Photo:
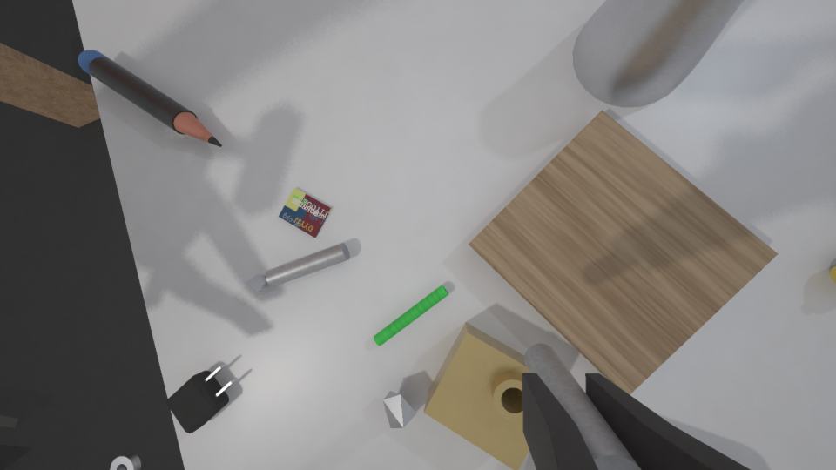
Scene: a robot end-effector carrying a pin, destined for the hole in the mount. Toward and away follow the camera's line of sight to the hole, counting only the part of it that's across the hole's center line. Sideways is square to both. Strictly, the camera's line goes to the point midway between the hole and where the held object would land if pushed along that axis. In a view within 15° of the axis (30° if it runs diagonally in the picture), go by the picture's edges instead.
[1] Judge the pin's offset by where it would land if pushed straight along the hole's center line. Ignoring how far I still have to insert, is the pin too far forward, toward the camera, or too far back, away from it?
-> It's too far forward.

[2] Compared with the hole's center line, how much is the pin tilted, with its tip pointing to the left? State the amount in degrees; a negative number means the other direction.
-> -4

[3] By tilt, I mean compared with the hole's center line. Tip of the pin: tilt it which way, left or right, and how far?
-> 4° to the left

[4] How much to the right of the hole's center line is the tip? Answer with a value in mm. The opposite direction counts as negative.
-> 19.3

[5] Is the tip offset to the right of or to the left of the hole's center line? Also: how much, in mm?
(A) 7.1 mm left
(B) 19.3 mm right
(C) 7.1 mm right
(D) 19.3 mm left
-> B

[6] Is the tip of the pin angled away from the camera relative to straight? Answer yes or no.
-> no

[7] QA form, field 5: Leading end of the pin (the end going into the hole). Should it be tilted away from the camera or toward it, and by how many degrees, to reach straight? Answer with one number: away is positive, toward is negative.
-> 5°
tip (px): (540, 359)
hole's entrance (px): (513, 400)
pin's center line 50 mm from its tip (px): (599, 458)
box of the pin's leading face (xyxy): [524, 343, 557, 374]
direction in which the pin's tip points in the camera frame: [0.15, -0.03, 0.99]
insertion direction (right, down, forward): [0.12, 0.07, 0.99]
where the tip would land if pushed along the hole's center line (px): (518, 331)
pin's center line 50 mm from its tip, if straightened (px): (604, 435)
